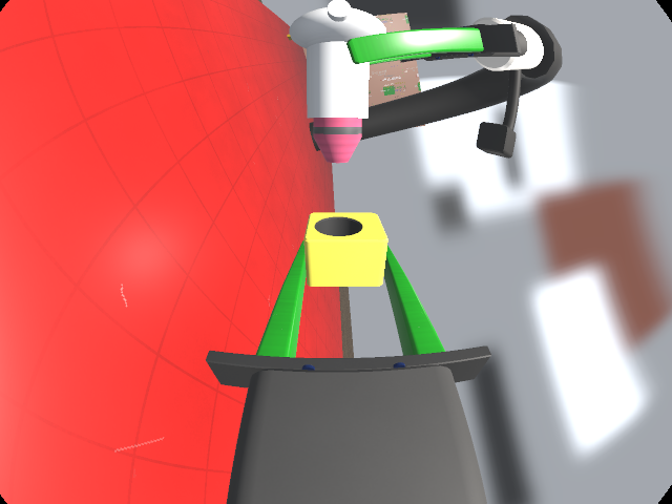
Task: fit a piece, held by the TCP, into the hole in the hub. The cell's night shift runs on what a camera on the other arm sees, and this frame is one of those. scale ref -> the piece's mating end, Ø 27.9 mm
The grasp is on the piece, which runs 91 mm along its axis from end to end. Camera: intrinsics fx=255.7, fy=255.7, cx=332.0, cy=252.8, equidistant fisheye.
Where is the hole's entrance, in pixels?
[338, 225]
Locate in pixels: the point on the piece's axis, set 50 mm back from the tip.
[337, 78]
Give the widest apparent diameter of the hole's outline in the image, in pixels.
45 px
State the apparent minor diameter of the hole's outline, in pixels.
18 px
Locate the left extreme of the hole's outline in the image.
[316, 225]
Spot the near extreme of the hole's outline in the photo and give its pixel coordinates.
[338, 235]
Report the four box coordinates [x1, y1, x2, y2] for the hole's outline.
[316, 217, 361, 235]
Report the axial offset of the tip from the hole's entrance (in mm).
41.2 mm
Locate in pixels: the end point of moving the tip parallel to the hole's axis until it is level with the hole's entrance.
[336, 224]
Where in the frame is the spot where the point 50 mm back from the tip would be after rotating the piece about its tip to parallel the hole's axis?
[337, 78]
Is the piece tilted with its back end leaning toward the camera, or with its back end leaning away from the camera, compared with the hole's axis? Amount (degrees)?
0.0 degrees
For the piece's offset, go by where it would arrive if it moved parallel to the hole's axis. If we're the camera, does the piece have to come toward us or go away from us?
toward us
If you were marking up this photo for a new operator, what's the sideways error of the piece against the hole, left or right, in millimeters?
Left, 1.2 mm
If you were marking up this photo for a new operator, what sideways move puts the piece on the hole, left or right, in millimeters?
Right, 1.2 mm
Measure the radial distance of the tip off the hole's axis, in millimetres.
2.8 mm
